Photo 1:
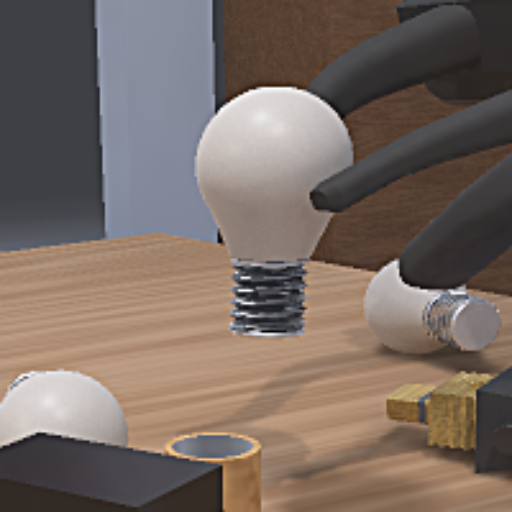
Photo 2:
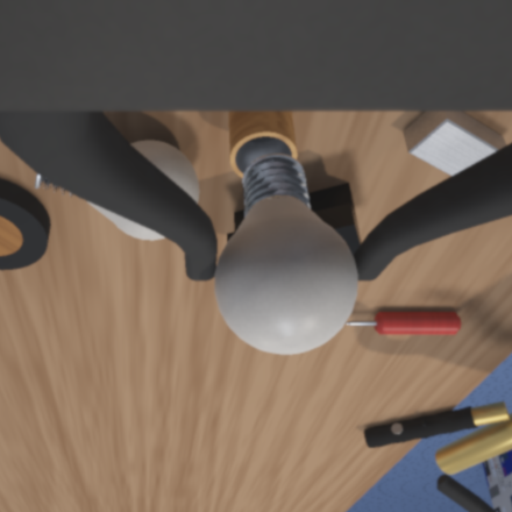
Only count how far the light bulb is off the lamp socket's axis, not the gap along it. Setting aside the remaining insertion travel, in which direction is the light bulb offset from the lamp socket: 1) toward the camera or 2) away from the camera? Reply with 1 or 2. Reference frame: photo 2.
1
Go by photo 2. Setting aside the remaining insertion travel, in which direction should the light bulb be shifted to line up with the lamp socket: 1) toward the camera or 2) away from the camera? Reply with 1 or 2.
2
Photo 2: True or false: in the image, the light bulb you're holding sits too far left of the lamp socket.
False
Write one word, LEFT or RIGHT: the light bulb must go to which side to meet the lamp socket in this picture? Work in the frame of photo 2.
LEFT
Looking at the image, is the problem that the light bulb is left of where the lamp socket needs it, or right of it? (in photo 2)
It's right of it.
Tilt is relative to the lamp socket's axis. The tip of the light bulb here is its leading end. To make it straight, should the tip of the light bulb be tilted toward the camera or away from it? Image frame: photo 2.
The tip should be tilted 4° toward the camera.
